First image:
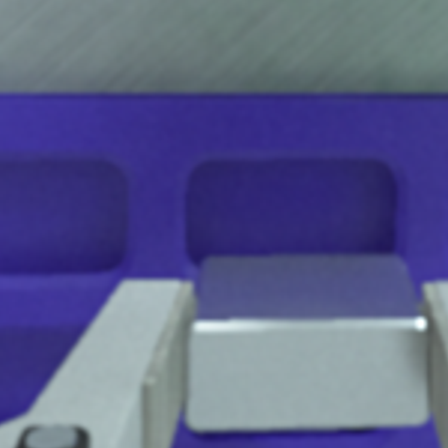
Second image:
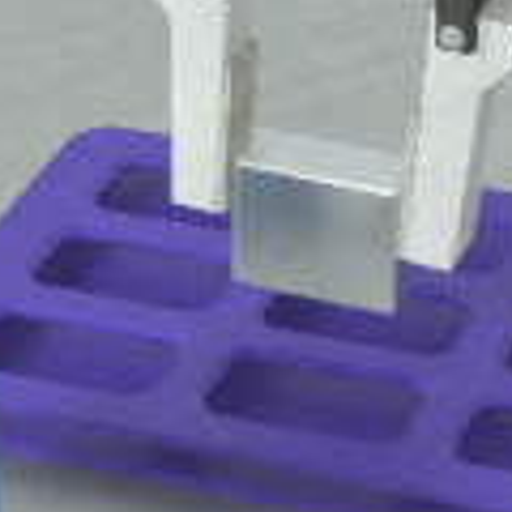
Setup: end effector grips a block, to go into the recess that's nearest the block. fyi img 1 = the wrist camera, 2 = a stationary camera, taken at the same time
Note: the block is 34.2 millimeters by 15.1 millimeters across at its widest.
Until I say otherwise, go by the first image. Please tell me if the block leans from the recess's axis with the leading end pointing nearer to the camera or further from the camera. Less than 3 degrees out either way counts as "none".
none
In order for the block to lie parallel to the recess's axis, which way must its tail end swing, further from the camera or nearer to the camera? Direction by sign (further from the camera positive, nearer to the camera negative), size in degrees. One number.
-1
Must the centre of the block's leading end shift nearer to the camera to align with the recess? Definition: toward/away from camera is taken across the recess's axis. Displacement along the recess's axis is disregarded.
yes
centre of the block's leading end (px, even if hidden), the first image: (302, 298)
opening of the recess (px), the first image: (292, 216)
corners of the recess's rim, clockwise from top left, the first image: (186, 161), (398, 159), (396, 270), (184, 275)
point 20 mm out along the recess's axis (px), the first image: (300, 249)
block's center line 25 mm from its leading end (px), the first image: (308, 371)
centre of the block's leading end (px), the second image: (323, 281)
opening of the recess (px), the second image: (312, 393)
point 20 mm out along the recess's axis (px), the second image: (310, 307)
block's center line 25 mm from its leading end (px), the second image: (327, 167)
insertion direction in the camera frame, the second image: [0.02, 0.82, 0.57]
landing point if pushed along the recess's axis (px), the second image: (324, 371)
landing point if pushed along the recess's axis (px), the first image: (294, 258)
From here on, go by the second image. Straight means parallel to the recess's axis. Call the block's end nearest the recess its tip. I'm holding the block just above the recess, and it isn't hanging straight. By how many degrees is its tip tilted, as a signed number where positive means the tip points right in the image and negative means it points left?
-3°
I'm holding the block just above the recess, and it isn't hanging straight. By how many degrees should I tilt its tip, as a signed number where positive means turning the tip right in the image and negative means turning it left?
3°
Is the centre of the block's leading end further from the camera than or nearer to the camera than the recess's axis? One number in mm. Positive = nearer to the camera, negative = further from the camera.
-7.6
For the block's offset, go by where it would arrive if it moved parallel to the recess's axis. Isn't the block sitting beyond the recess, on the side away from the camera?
Yes
